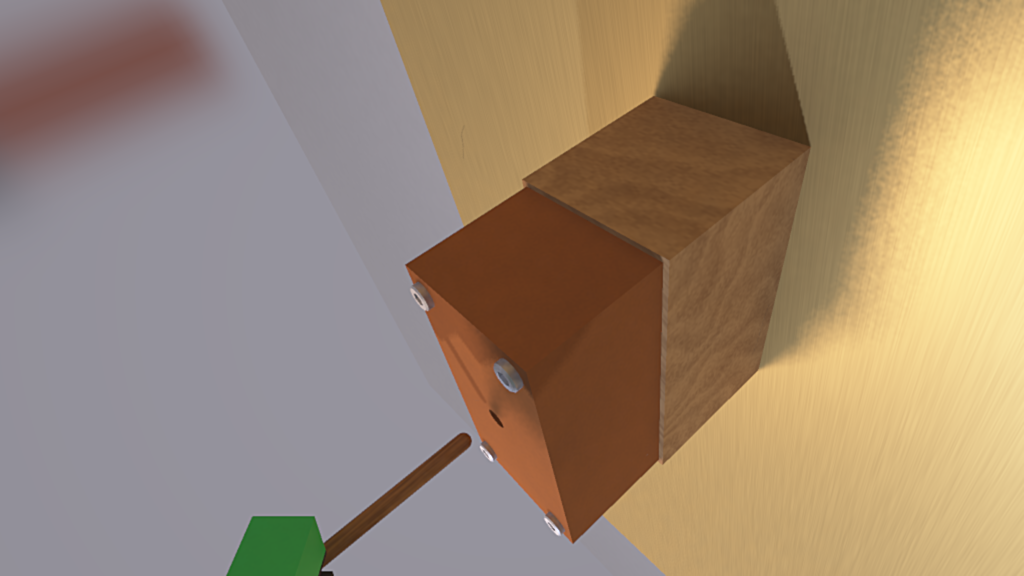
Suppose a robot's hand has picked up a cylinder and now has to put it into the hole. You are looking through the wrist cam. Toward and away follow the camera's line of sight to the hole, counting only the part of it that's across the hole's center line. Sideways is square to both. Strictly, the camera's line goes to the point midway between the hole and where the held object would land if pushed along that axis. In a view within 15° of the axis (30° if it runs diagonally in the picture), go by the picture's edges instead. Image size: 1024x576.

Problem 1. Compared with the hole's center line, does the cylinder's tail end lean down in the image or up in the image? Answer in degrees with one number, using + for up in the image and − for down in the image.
0.0
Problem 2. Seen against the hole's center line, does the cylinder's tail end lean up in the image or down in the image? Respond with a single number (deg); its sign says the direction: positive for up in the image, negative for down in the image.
0.0
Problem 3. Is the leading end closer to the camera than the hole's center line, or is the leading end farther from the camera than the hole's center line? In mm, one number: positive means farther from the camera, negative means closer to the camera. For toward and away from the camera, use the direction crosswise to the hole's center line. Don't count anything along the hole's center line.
1.1
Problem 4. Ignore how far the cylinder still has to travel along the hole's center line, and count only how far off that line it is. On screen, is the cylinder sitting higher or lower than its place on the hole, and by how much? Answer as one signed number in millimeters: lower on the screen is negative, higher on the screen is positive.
+0.8 mm
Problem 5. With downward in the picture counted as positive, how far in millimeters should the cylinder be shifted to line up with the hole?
+0.8 mm
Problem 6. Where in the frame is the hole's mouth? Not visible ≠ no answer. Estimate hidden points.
(496, 418)
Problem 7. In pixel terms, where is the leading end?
(469, 435)
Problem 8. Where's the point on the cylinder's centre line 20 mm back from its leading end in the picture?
(401, 491)
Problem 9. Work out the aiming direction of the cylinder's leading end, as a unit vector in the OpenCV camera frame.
[0.76, -0.55, 0.35]
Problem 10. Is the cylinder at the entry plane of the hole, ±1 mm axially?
no
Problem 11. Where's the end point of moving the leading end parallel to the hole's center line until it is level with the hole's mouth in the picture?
(493, 416)
